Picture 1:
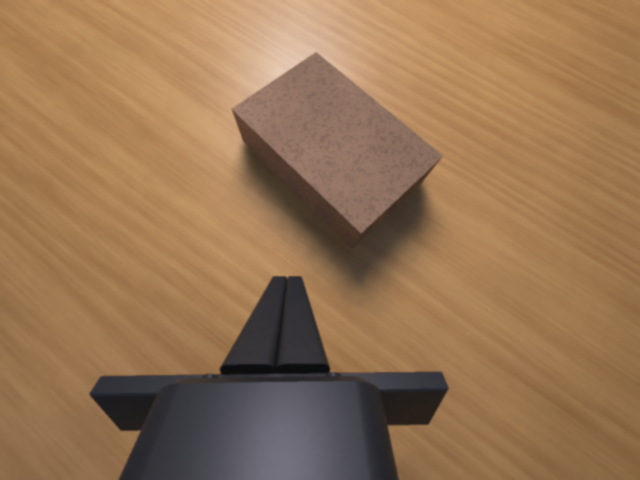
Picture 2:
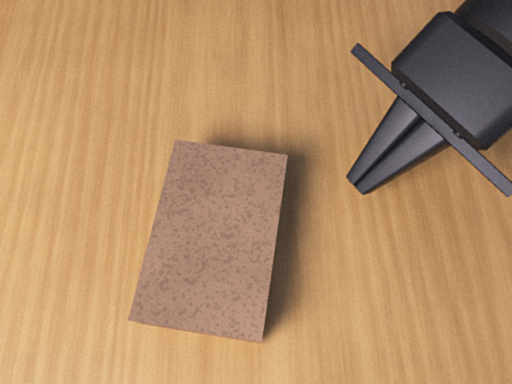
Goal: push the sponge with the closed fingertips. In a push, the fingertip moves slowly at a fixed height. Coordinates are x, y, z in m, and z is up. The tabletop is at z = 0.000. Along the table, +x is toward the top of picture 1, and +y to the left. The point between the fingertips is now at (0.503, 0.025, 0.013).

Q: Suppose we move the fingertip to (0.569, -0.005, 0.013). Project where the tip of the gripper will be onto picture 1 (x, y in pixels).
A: (346, 169)

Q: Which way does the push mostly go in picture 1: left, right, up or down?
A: up

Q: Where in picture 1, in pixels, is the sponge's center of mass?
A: (333, 147)

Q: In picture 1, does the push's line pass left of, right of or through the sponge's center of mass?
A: Right of it

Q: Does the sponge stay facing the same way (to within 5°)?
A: No.
